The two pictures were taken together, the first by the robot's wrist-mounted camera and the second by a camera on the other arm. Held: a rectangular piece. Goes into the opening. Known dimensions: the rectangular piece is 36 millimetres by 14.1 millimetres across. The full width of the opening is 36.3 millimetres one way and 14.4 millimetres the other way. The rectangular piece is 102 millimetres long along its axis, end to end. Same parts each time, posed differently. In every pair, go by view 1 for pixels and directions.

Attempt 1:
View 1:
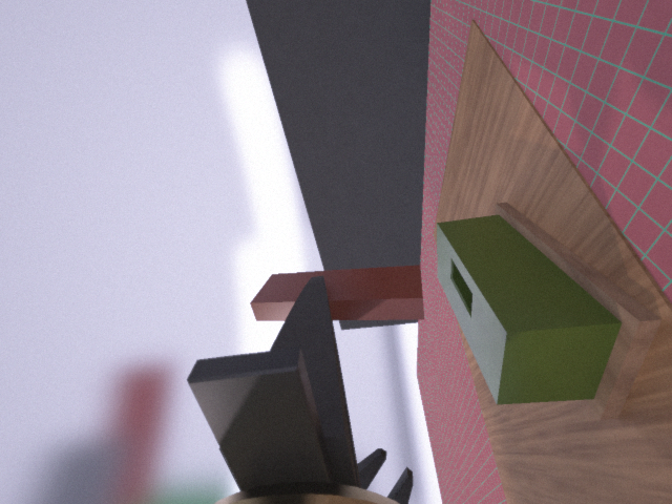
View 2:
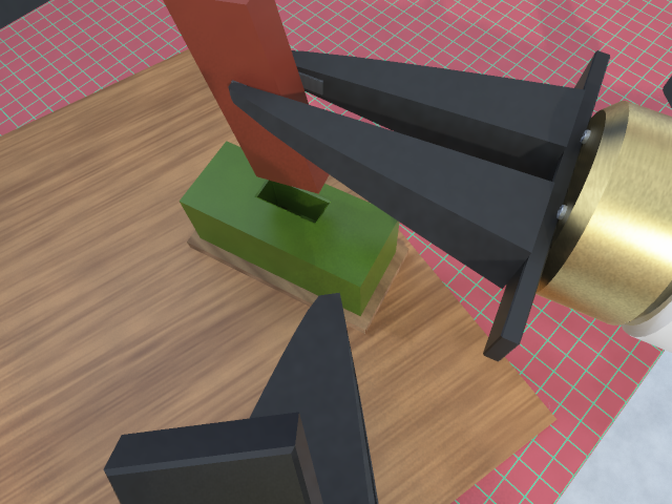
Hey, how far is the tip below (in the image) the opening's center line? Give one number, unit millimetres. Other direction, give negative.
0
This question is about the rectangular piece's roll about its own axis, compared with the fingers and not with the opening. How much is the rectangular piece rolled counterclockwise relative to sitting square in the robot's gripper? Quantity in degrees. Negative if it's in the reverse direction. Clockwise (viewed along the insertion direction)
0
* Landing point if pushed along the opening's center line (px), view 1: (462, 286)
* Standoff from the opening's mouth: 22 mm

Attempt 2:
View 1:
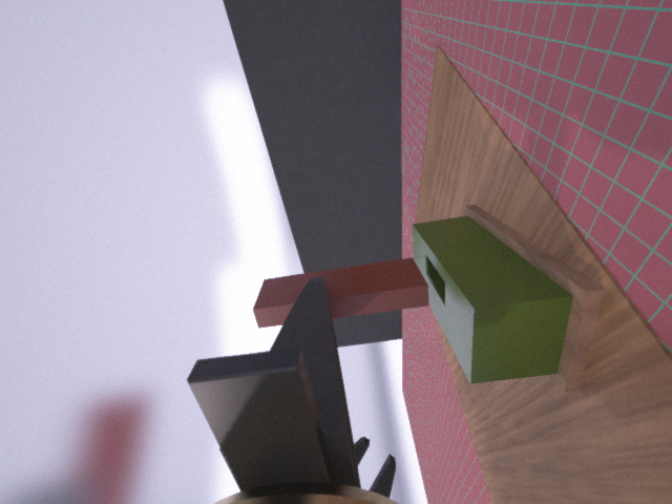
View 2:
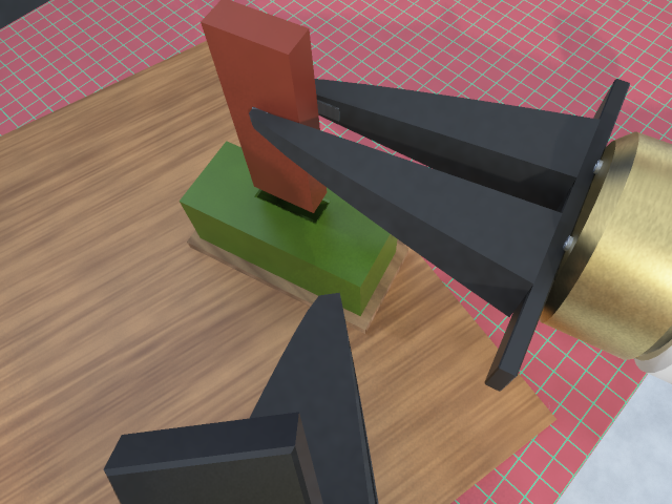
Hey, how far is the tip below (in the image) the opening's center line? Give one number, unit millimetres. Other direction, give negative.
0
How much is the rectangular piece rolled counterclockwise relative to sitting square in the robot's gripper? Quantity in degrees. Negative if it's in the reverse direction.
0
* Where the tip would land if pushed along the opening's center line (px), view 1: (434, 278)
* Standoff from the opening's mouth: 9 mm

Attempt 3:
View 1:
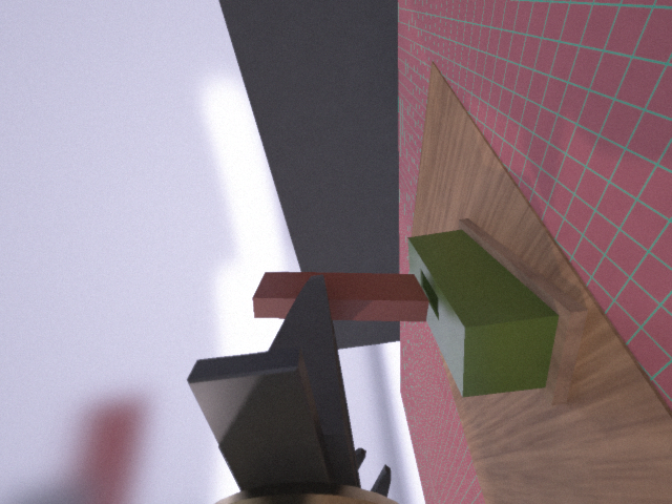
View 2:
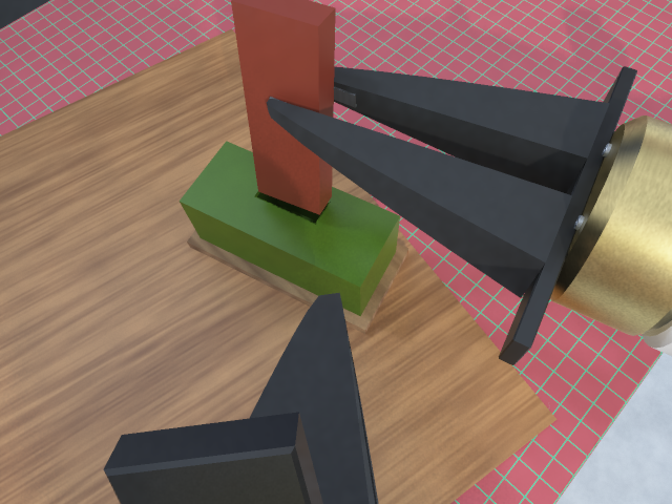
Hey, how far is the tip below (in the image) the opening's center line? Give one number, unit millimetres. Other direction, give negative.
2
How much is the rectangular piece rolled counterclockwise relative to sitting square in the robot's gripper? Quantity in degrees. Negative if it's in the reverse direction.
3
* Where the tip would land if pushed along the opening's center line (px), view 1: (430, 294)
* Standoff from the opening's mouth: 7 mm

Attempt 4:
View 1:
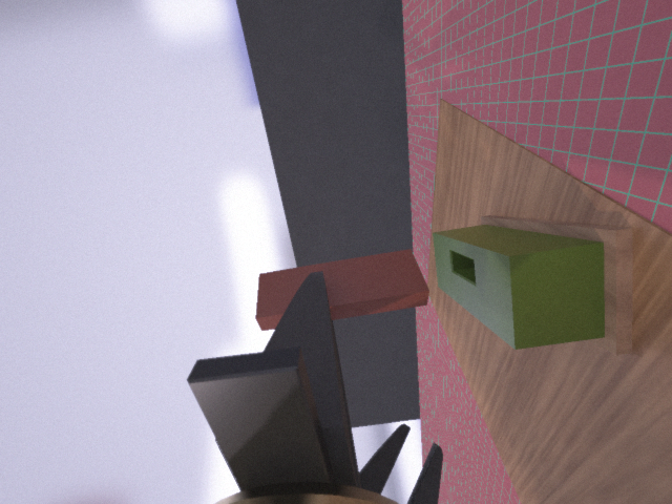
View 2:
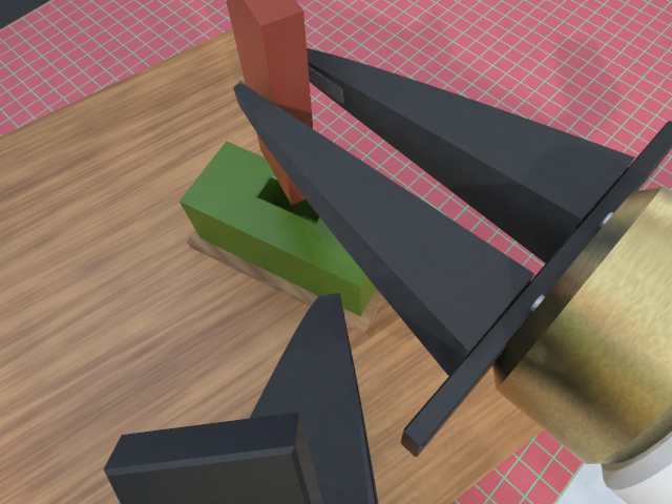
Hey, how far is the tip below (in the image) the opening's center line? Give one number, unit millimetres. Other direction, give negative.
2
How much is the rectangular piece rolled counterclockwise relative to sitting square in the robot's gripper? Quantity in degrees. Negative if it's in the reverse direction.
-19
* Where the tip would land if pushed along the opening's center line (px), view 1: (463, 269)
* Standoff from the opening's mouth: 28 mm

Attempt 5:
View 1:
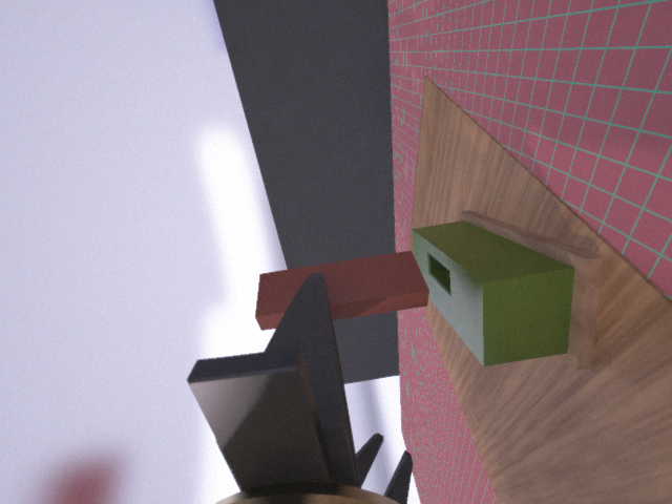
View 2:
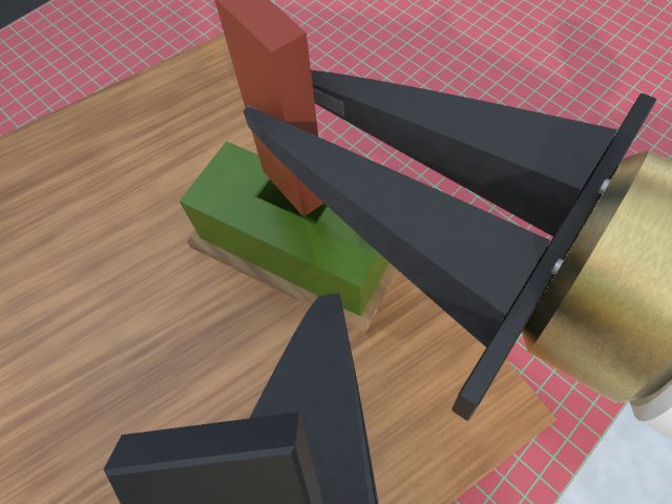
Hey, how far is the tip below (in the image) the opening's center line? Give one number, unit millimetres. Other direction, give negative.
1
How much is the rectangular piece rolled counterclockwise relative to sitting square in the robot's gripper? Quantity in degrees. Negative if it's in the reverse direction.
-16
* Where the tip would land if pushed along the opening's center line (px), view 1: (439, 273)
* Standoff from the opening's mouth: 13 mm

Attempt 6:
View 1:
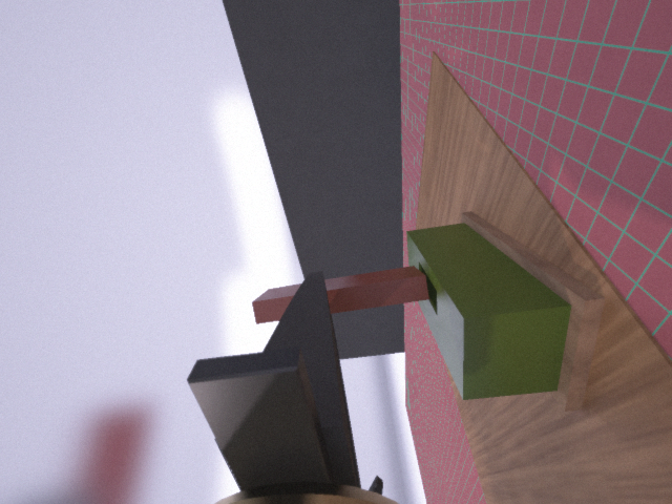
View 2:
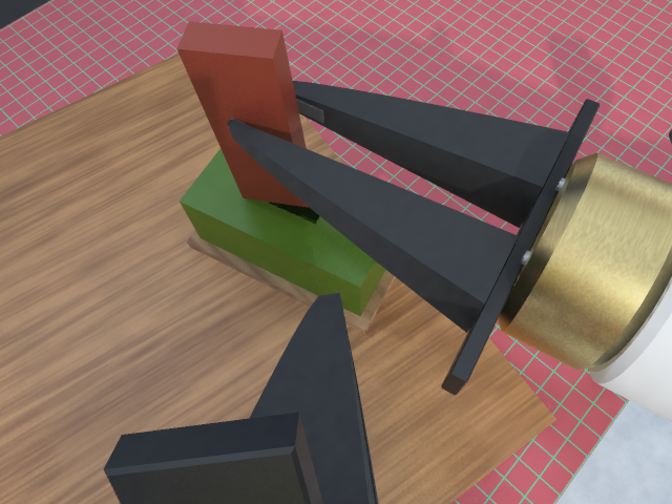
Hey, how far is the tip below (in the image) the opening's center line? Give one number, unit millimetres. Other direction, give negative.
-4
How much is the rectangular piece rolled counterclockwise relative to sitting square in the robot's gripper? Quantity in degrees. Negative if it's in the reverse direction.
19
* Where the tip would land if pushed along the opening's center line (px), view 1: (423, 280)
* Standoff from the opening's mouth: 2 mm
